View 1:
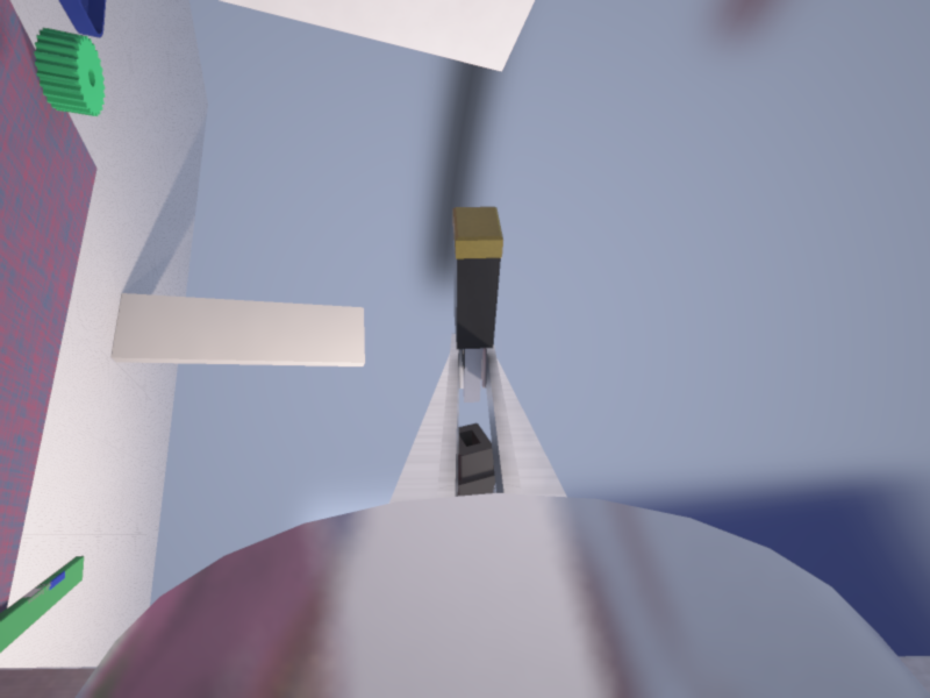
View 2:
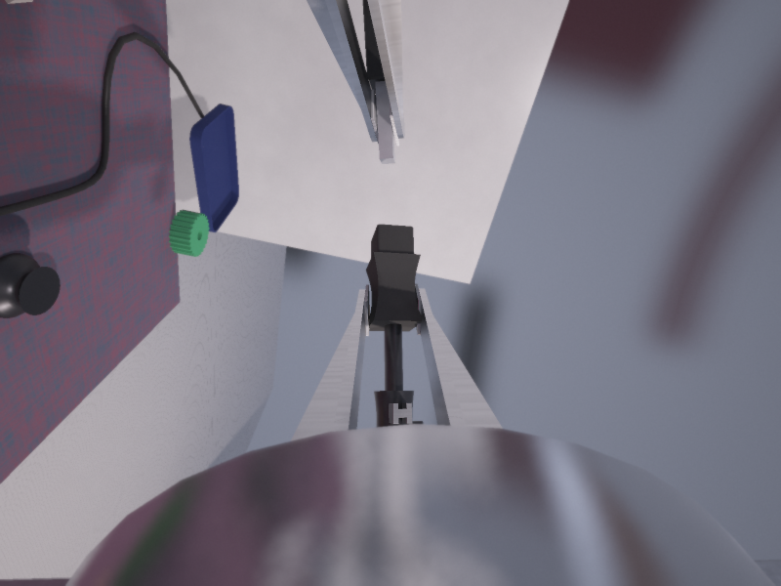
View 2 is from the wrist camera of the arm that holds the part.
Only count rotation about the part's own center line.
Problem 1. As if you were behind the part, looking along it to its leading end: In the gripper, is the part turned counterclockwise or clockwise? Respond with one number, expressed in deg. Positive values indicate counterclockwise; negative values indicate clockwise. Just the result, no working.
-11
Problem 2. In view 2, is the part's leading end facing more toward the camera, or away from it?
away
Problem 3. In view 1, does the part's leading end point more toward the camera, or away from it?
toward
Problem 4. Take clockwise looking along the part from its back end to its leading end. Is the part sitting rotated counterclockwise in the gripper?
no
